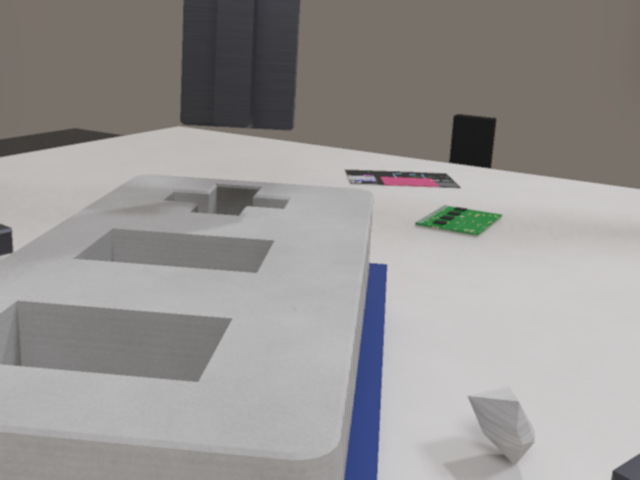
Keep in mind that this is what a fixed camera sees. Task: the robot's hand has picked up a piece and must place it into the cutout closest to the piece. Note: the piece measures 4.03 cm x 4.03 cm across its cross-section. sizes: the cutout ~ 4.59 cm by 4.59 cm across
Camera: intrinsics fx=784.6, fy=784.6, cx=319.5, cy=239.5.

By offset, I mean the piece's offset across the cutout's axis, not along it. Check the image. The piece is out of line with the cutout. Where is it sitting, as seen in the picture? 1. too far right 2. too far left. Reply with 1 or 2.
1

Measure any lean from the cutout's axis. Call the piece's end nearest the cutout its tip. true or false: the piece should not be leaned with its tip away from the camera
false

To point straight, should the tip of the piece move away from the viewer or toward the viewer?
away

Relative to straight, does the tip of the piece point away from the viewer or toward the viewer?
toward

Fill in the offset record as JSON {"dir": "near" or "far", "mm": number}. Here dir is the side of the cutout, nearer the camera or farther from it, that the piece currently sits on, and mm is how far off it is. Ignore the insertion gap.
{"dir": "near", "mm": 7}

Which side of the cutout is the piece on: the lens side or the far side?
the lens side

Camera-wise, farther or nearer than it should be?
Nearer
